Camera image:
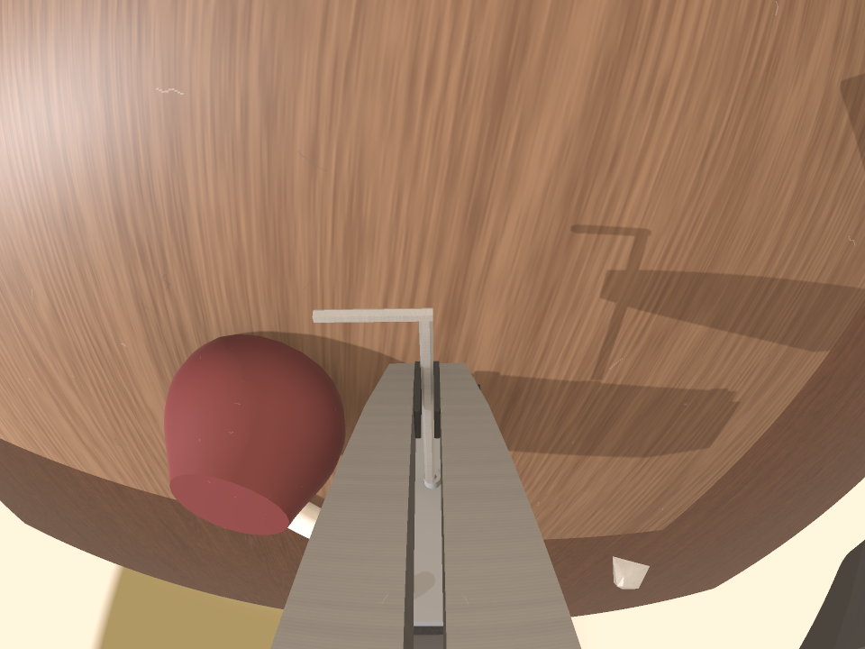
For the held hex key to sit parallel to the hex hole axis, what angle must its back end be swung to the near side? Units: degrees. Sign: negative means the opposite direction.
-0.5
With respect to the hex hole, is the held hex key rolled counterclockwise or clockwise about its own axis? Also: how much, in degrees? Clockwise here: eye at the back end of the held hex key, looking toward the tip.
Hard to tell from this view: probably between 24.0° clockwise and 7.0° counterclockwise. I'd look again from closer, or from another side.
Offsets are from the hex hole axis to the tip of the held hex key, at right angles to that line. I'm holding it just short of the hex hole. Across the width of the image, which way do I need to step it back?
To the right.
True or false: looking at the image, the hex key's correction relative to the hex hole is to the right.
True
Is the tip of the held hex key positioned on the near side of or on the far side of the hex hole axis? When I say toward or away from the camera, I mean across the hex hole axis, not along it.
near side
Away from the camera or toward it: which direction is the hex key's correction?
Away from the camera.
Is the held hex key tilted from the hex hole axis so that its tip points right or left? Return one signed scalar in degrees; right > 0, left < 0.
-0.8
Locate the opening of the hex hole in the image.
[432, 476]
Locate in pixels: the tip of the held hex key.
[430, 480]
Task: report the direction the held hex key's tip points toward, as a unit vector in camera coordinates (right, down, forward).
[0.01, 0.77, 0.63]
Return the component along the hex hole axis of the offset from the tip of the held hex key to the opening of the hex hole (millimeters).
1.3 mm
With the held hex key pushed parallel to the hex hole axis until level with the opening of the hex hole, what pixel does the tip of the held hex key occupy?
[430, 482]
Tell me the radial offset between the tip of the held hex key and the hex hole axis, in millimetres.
2.4 mm
